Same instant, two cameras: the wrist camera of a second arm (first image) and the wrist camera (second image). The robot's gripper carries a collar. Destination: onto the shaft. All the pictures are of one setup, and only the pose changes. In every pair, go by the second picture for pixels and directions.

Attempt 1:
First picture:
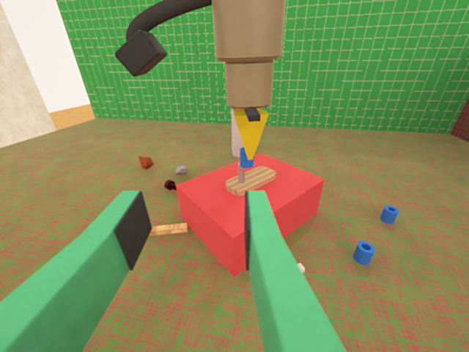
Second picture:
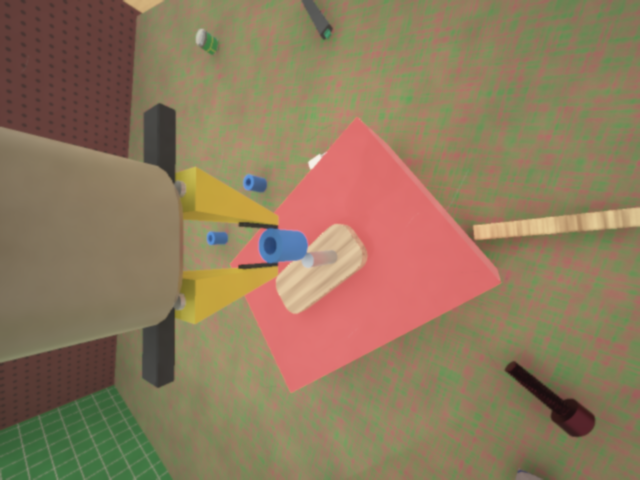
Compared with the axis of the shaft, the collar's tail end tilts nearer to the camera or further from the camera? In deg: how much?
0°
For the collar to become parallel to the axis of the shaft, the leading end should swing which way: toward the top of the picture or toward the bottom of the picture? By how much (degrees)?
up, 2°
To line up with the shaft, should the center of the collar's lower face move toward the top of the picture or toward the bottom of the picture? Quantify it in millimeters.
down, 9.3 mm
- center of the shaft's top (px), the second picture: (307, 260)

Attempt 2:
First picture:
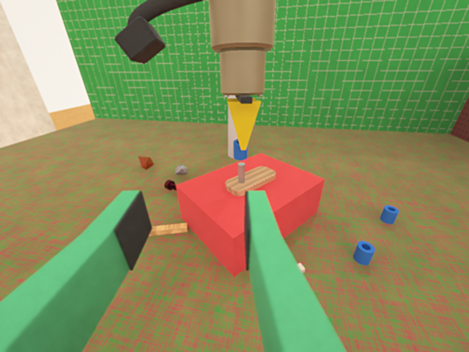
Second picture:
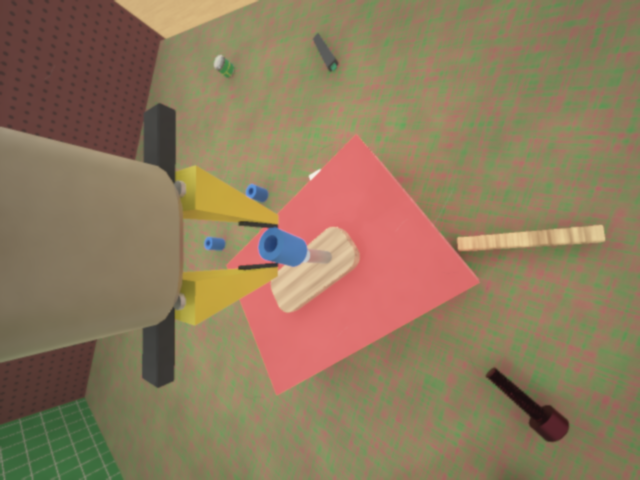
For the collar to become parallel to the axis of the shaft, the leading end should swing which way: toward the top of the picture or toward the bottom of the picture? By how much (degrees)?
up, 8°
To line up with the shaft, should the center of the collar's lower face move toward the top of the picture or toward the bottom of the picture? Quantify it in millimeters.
down, 1.5 mm
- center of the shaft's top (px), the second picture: (304, 255)

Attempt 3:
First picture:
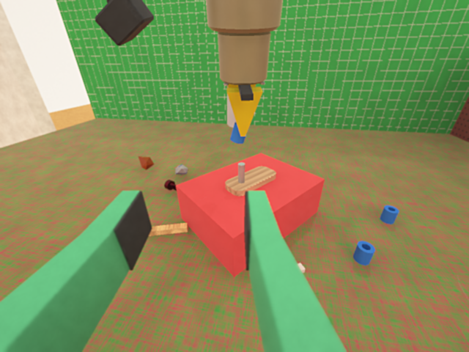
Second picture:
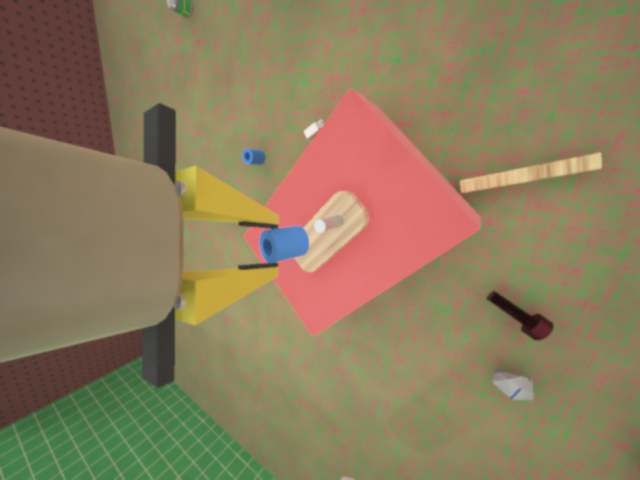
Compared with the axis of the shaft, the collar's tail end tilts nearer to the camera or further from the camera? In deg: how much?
further, 16°
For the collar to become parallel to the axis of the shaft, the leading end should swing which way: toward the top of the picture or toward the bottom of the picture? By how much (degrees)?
up, 5°
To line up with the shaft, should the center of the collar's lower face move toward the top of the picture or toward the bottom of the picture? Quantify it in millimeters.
up, 5.1 mm
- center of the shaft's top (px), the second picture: (319, 226)

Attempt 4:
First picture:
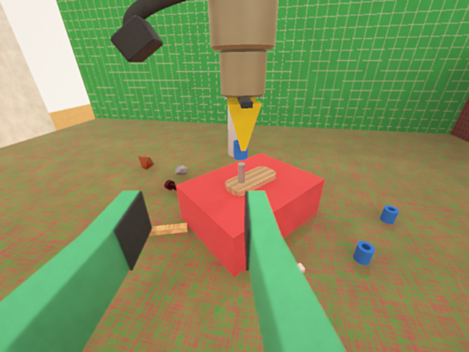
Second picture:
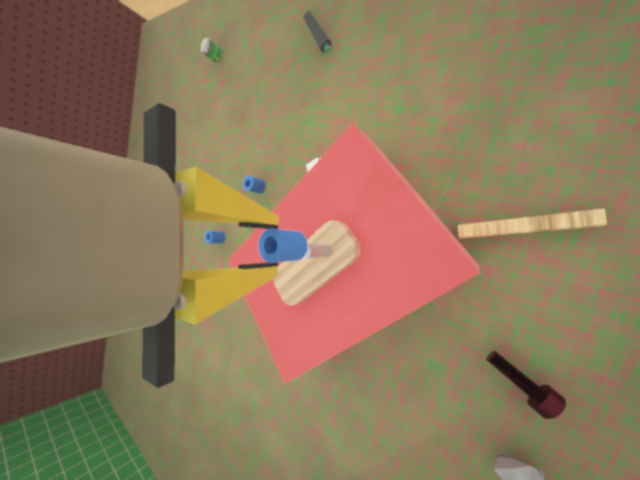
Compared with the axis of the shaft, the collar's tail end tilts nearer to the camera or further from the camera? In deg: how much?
0°
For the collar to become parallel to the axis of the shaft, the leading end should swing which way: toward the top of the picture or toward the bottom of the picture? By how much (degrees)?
0°
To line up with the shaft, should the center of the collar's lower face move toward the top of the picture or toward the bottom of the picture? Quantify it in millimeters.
down, 3.6 mm
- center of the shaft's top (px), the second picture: (304, 251)

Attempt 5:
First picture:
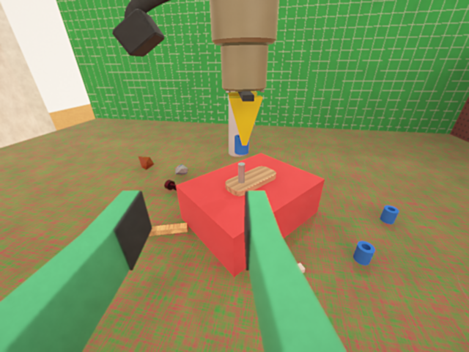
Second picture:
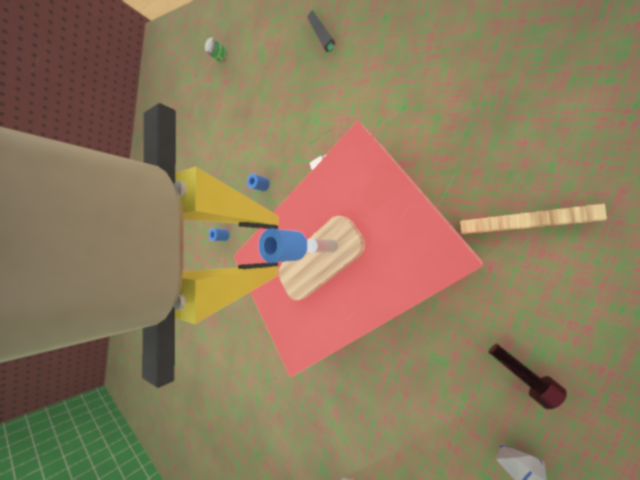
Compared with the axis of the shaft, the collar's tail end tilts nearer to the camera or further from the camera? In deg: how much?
0°
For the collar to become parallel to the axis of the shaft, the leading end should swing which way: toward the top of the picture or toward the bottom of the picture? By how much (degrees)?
0°
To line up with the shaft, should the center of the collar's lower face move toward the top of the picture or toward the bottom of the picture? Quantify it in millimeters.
0.0 mm
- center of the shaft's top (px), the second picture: (311, 245)
